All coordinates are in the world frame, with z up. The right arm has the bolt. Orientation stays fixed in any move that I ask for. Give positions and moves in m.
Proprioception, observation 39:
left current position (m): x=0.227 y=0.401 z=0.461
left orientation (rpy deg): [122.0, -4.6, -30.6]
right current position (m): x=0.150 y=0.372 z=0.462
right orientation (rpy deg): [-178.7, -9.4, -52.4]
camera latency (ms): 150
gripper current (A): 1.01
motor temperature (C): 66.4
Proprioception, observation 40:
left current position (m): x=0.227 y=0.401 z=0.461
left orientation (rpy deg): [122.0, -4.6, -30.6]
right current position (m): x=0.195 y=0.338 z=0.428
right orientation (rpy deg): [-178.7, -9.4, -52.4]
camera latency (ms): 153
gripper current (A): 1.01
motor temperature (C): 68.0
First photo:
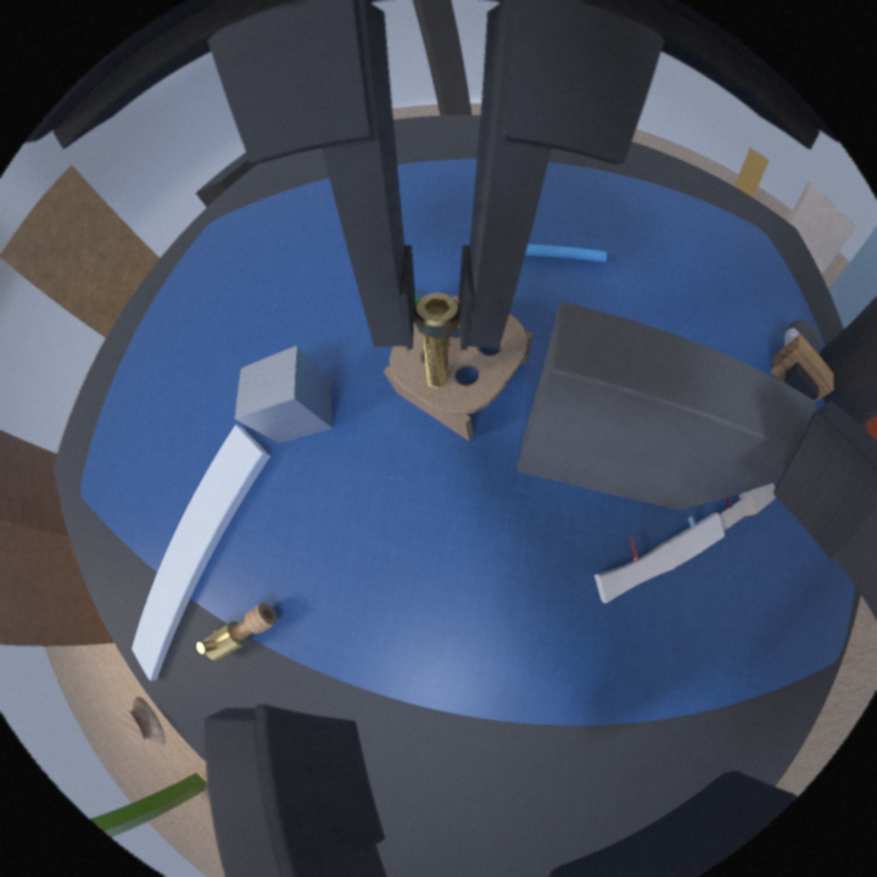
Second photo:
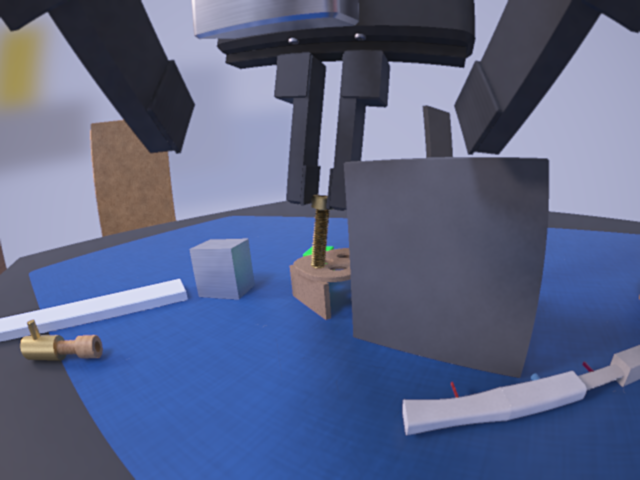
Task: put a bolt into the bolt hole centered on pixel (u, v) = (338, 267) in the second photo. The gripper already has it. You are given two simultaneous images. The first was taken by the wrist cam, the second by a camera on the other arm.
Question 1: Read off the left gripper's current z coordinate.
0.461

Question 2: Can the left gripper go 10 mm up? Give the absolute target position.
x=0.227 y=0.401 z=0.471
